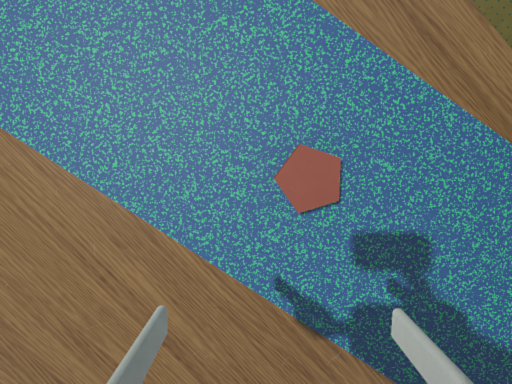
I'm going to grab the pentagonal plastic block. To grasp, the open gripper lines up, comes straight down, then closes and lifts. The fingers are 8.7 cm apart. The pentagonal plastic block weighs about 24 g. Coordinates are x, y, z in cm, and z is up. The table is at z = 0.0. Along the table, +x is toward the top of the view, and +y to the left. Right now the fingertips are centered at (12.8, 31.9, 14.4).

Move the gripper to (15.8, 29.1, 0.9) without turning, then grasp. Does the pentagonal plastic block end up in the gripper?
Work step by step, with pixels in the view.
Open fingertips: (248, 199) and (355, 200)
Their height above the table: 0.9 cm
Way in: clear.
The fingers overlap it by 0.4 cm from their tips.
Width at the pads: 4.0 cm
Once gripped, the pads press on it about 20° from head-on.
Weight: about 24 g
Center of mass: (309, 178), 1.7 cm horizontally from the middle of where it's gripped
The pads can hold that.
Answer: Yes

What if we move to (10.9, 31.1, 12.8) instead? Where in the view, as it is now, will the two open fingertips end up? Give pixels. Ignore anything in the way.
(198, 342) and (392, 345)

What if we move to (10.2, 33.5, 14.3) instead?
(132, 379) and (349, 381)

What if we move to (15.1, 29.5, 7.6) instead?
(239, 225) and (383, 226)

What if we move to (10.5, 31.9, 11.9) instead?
(184, 339) and (366, 341)

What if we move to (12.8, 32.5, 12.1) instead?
(169, 294) and (356, 296)

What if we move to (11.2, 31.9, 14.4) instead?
(169, 359) and (388, 361)

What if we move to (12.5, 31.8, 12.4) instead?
(184, 303) and (375, 305)
